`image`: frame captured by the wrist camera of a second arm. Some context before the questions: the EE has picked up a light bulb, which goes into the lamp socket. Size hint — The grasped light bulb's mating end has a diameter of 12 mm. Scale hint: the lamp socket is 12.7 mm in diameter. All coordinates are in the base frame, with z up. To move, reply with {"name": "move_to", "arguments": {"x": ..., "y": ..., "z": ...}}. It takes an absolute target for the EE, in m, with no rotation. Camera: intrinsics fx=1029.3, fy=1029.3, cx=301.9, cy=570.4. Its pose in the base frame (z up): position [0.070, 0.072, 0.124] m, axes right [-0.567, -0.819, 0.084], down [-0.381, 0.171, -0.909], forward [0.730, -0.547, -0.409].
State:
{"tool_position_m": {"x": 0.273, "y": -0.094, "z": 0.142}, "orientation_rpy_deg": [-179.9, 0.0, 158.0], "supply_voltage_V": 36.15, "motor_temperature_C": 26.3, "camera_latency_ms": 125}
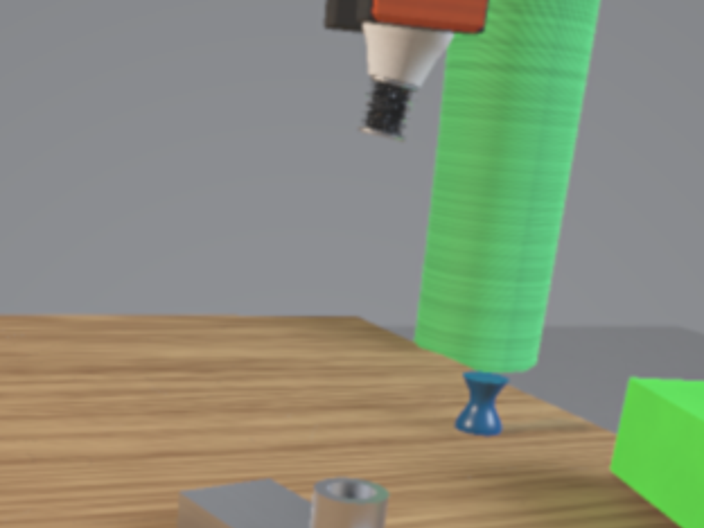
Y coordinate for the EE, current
-0.094 m

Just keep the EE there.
{"name": "move_to", "arguments": {"x": 0.273, "y": -0.094, "z": 0.142}}

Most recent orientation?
[-179.9, 0.0, 158.0]
